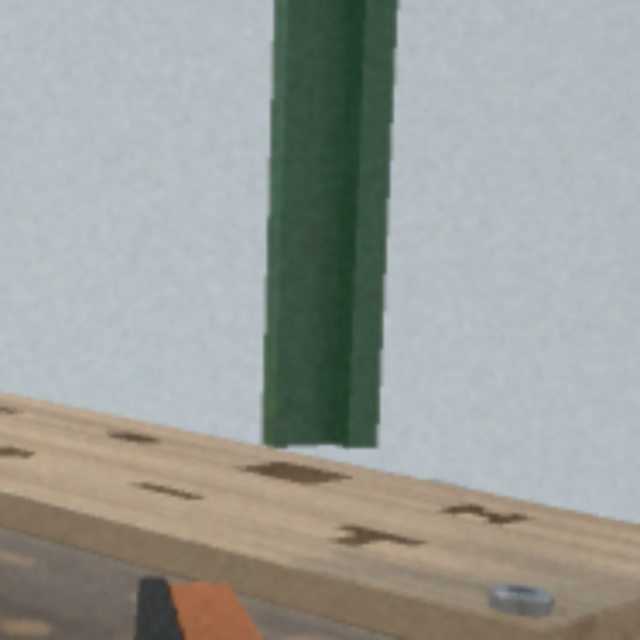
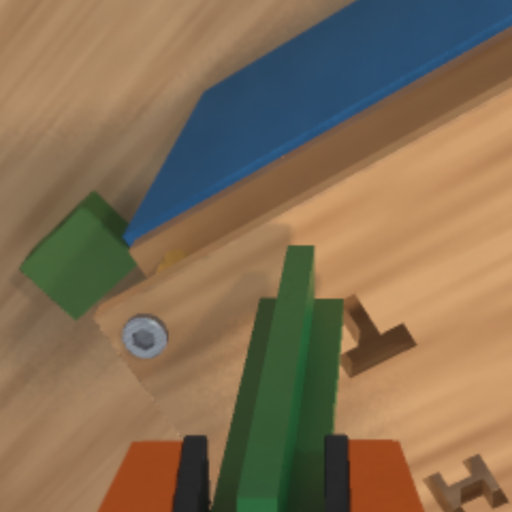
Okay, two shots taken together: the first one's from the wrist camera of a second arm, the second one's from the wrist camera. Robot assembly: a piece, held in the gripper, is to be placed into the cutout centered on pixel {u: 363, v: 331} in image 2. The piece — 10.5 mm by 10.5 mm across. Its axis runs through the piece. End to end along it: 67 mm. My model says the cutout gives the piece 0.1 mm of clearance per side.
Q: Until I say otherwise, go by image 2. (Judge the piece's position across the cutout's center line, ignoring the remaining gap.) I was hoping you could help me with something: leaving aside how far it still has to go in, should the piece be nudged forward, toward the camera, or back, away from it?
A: back
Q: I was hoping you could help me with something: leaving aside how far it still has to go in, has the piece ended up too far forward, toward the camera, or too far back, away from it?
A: forward
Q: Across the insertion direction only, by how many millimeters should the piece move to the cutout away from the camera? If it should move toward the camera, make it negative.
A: +10.5 mm
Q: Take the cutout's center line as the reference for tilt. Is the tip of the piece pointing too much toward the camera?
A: No
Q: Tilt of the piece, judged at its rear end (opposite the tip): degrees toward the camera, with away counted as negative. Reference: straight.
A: 5°
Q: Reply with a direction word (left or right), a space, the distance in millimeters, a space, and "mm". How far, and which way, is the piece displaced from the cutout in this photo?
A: left 9.2 mm
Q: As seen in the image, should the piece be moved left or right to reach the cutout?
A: Right
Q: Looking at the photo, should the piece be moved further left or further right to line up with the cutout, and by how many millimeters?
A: Further right, 9.2 mm
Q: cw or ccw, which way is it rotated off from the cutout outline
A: cw
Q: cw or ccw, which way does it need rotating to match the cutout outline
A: ccw
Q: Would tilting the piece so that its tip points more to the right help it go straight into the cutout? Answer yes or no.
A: yes
